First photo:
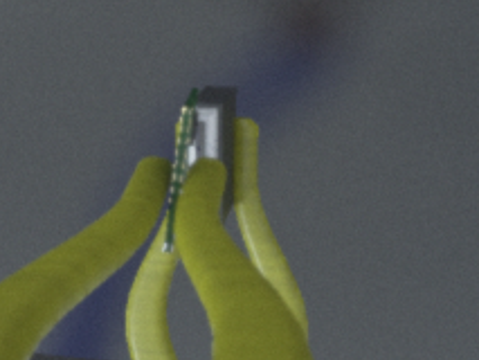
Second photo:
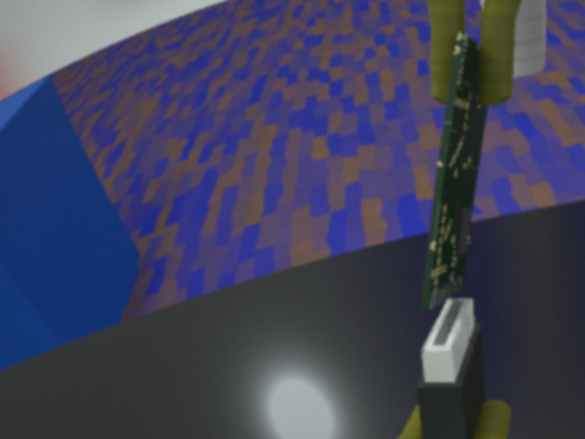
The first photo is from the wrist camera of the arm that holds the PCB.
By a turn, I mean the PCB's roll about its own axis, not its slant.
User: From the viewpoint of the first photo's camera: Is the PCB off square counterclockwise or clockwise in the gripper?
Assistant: Clockwise
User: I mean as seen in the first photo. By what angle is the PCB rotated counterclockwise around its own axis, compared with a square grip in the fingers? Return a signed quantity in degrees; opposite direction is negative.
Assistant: -8.9
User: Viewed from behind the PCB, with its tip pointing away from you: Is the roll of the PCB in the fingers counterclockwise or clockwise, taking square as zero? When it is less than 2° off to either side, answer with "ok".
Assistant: Clockwise
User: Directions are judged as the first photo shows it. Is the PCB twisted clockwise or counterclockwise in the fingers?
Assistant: Clockwise
